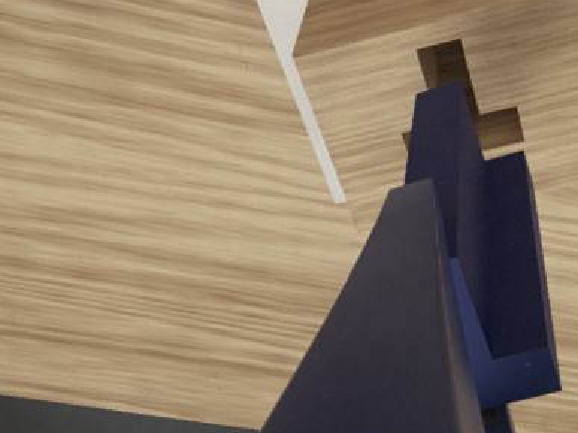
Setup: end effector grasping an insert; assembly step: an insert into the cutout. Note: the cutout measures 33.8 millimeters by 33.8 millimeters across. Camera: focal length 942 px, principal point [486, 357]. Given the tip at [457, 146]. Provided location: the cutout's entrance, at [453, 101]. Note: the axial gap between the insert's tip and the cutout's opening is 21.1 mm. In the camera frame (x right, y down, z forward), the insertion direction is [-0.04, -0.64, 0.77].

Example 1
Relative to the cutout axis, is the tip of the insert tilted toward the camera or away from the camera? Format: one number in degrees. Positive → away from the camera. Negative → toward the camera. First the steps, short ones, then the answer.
If it were straight, the insert would be seen about 27° from end-on
It's seen about 22° from end-on
Its back end leans 27 - 22 = 5° toward the camera, so its tip points away from the camera
Final answer: 5
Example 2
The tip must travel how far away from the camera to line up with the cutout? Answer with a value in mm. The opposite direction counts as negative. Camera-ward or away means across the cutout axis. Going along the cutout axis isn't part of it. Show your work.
Tip at [457, 146], cutout at [453, 101]
Gap along the axis ≈ 21.1 mm
Pushed straight in, it lands at [455, 111]
Its miss has a component of 10.0 px away from the camera
Scale that way ≈ 3.35 px/mm
Offset = 10.0 / 3.35 = 3.0 mm
Final answer: -3.0
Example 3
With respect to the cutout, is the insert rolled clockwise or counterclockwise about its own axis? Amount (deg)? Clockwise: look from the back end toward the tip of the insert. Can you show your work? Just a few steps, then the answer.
Across its tip, its midline runs from [397, 162] to [517, 129]
Matched to the cutout, that would run from [396, 160] to [518, 132]
So it's rolled about 3° counterclockwise
Final answer: counterclockwise, 3°
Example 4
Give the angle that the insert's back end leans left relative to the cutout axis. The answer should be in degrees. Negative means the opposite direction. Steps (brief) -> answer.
Tip at [457, 146]
50 mm back along its center line: [455, 233]
If it were straight, that would be at [461, 250]
The difference has a component of 5.6 px left
At about 4.51 px/mm, that's 5.6 / 4.51 = 1.2 mm
Its back end leans asin(1.2 / 50) = 1° that way, so its tip points right
Final answer: 1
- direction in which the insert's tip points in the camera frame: [-0.02, -0.57, 0.82]
